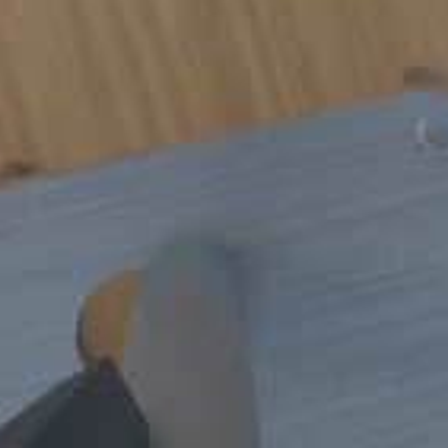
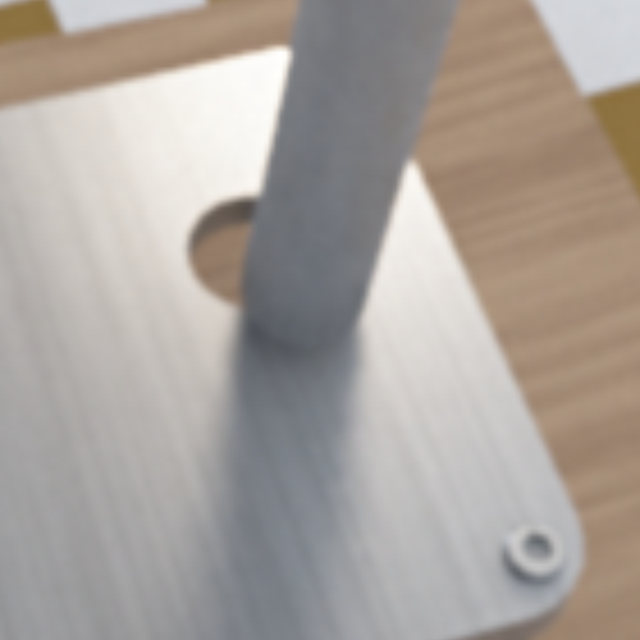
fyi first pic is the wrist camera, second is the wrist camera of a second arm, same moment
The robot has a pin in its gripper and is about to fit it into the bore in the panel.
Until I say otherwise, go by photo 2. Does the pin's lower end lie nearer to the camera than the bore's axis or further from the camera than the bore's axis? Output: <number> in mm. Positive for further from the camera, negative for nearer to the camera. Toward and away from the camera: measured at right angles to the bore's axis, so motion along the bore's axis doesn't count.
-5.0
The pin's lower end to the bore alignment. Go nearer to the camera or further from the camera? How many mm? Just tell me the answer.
Further, 5.0 mm
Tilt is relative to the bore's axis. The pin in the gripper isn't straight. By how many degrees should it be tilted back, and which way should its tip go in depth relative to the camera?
3°, tip toward the camera
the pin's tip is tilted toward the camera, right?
no
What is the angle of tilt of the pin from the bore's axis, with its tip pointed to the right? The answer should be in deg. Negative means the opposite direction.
-3
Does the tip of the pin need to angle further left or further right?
Further right
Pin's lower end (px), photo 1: (189, 299)
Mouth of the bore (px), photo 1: (137, 331)
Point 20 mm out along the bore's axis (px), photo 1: (117, 388)
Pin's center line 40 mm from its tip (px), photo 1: (186, 403)
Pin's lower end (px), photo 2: (303, 289)
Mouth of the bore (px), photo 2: (256, 251)
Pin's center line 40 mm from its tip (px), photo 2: (365, 50)
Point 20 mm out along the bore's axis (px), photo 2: (270, 129)
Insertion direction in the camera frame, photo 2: [-0.06, 0.64, 0.77]
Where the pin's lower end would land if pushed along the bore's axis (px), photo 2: (302, 299)
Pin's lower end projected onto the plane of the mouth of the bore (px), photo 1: (190, 295)
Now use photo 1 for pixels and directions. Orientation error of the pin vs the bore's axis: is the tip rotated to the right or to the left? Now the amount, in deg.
Left, 3°
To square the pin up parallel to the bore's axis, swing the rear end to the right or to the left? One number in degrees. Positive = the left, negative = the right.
3
